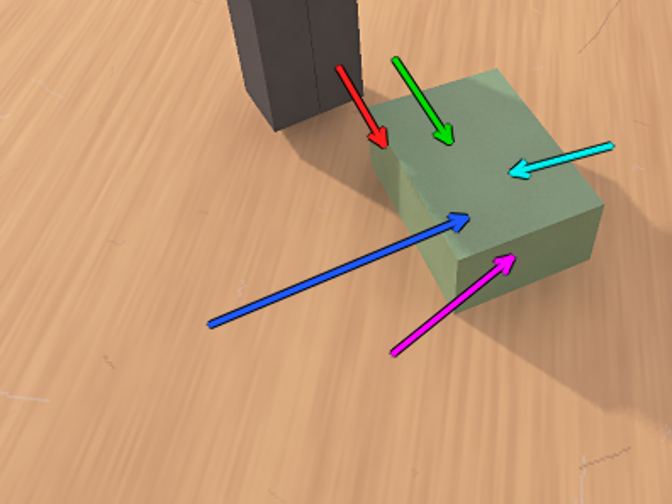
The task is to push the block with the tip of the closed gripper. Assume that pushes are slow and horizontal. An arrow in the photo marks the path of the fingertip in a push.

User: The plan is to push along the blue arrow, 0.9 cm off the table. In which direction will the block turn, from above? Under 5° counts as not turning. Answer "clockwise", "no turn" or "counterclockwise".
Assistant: counterclockwise
